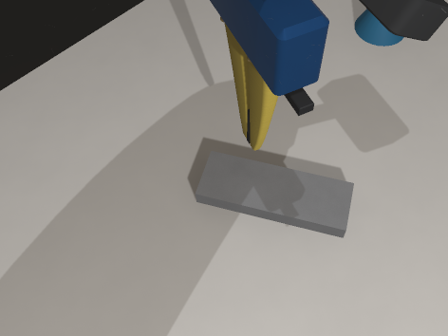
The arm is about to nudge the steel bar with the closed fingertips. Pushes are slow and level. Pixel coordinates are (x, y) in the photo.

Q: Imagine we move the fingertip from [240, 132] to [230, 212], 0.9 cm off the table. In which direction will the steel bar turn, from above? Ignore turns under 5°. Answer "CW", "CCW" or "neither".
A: CCW
